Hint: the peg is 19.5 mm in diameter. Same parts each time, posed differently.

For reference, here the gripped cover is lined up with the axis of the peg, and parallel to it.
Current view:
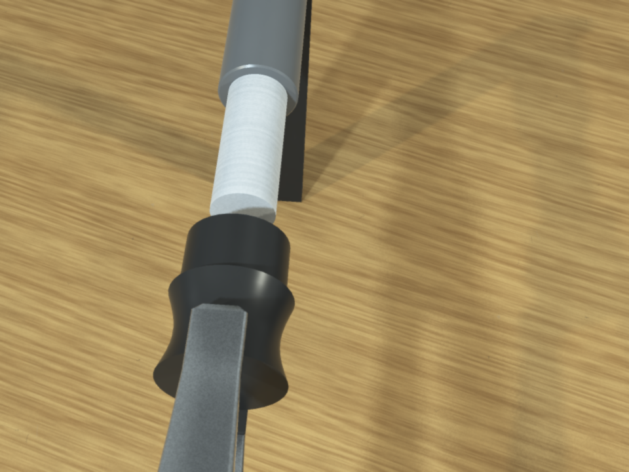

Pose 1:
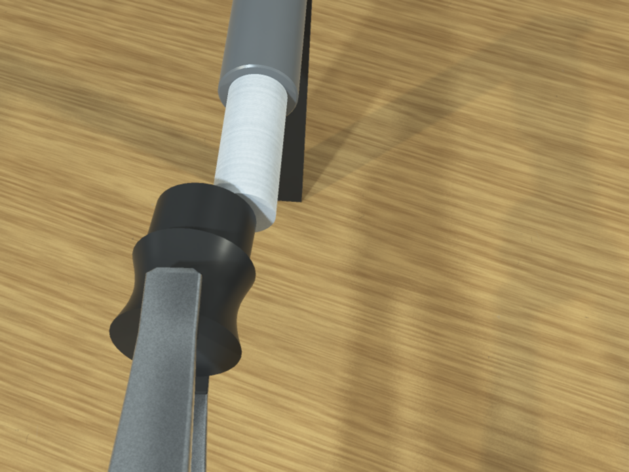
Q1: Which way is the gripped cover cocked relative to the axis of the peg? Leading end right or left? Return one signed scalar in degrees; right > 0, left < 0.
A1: 3

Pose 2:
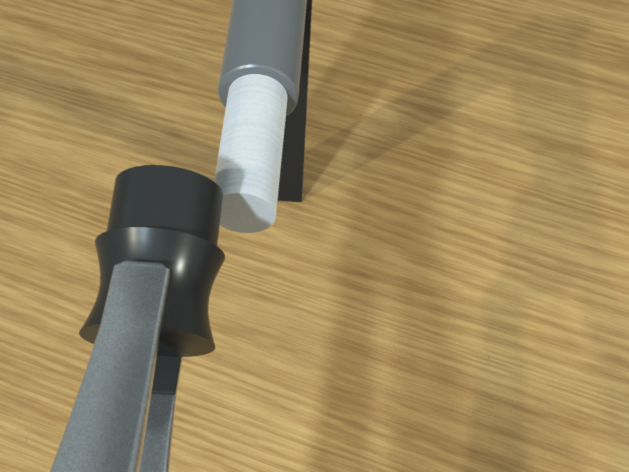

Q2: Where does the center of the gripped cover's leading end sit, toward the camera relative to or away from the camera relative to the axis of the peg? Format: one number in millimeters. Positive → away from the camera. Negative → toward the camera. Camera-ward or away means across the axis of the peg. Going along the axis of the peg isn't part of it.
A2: -11.1

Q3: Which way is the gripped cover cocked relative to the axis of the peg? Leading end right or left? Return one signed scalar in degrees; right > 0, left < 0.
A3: -2

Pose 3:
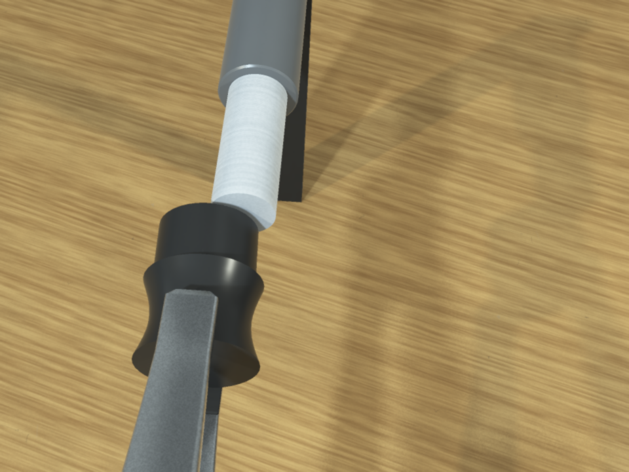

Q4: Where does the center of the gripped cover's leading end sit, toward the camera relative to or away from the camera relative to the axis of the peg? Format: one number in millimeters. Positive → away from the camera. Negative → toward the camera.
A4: 8.4

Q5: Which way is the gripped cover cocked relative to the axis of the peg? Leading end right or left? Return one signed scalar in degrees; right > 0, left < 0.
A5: -3
